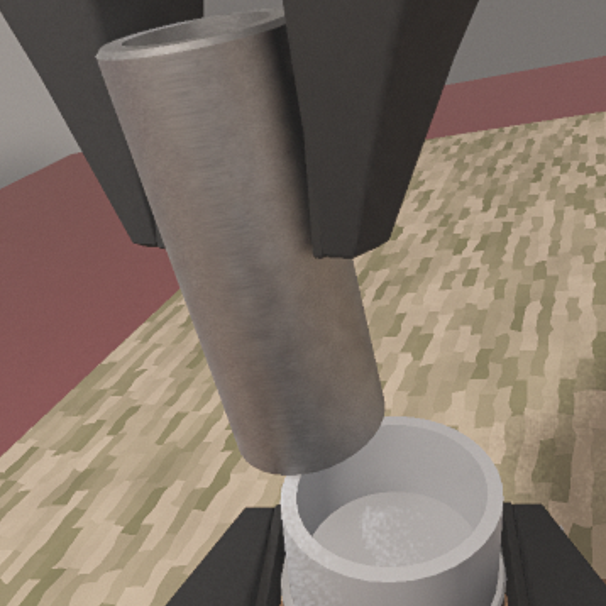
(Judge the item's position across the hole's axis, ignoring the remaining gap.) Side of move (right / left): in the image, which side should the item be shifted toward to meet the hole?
Right
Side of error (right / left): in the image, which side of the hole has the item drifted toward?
Left
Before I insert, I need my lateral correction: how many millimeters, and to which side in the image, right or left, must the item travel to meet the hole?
14.4 mm, right
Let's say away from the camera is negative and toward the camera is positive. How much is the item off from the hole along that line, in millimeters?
-17.8 mm
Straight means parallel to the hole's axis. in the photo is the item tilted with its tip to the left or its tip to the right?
right
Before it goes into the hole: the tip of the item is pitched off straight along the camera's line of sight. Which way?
Away from the lens
